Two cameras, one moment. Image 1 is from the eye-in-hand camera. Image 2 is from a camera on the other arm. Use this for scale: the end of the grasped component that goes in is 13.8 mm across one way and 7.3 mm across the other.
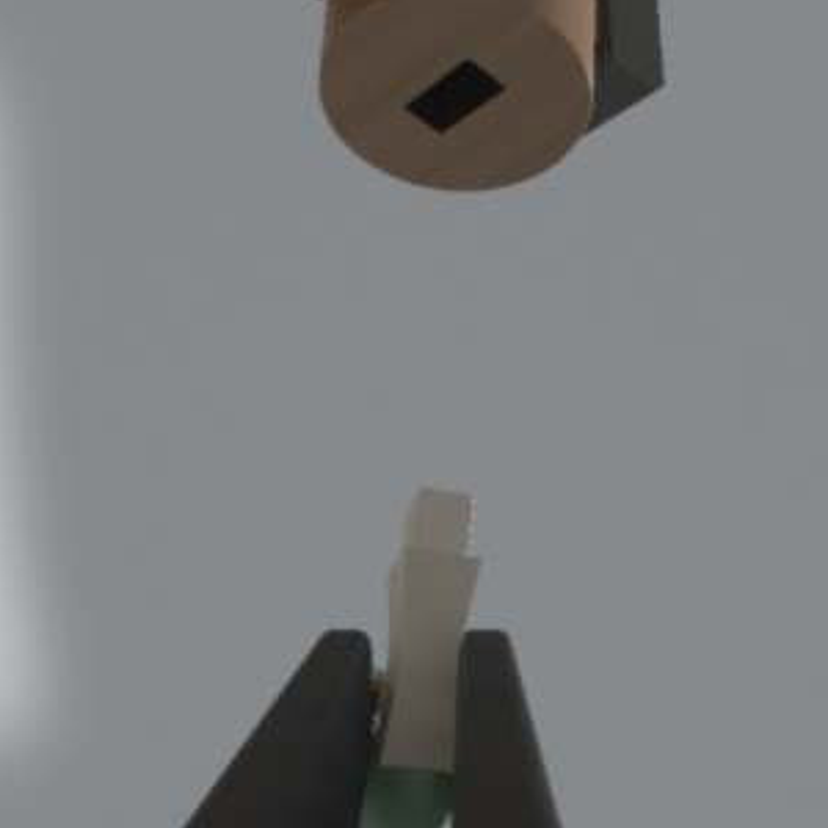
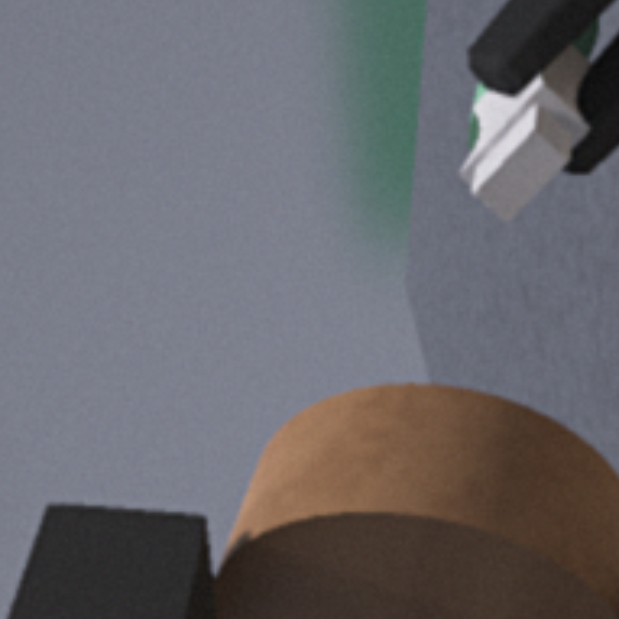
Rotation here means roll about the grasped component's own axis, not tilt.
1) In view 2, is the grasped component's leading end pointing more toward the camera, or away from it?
Toward
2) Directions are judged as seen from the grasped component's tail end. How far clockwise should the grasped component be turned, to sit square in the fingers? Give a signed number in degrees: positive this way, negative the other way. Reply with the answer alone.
-11
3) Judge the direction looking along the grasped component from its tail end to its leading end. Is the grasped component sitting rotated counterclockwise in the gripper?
No
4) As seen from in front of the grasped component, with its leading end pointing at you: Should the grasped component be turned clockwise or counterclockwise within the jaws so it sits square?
Clockwise
